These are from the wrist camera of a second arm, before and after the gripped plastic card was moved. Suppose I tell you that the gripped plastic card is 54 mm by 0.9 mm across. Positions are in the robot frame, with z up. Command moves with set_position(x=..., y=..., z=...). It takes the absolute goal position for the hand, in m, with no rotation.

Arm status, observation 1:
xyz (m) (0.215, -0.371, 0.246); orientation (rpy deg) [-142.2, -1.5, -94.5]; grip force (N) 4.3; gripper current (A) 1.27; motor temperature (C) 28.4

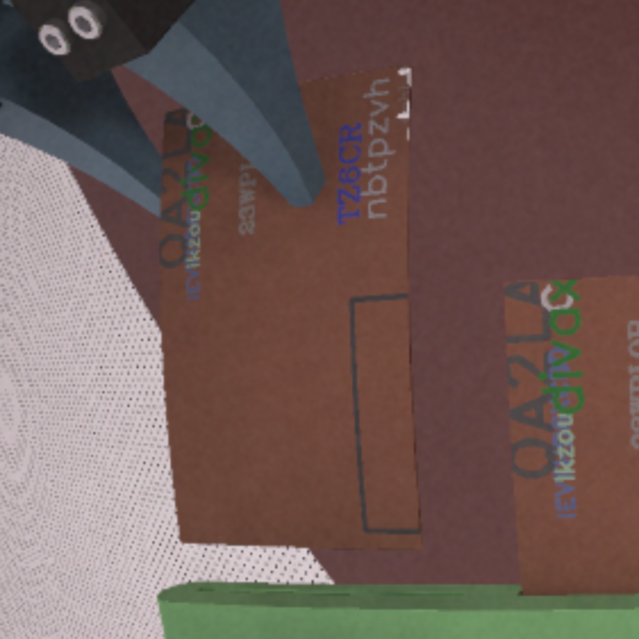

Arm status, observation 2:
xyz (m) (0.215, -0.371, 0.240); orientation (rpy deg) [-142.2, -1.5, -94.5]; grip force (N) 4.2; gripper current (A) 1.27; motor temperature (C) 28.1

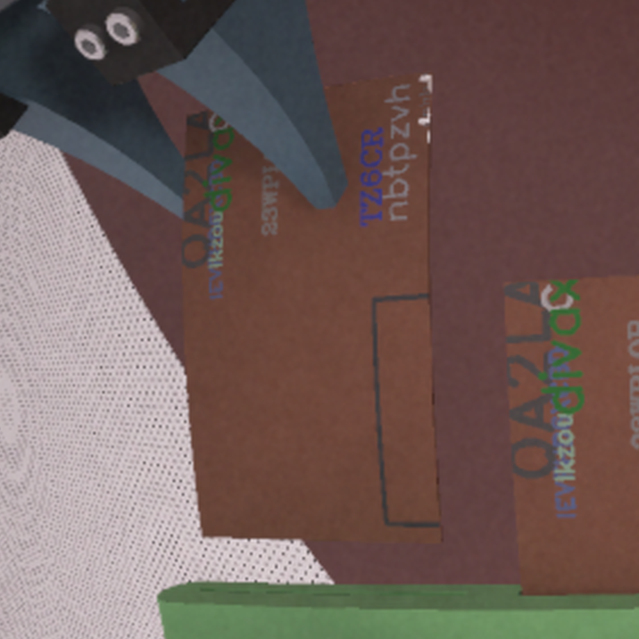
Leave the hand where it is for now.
set_position(x=0.215, y=-0.371, z=0.240)
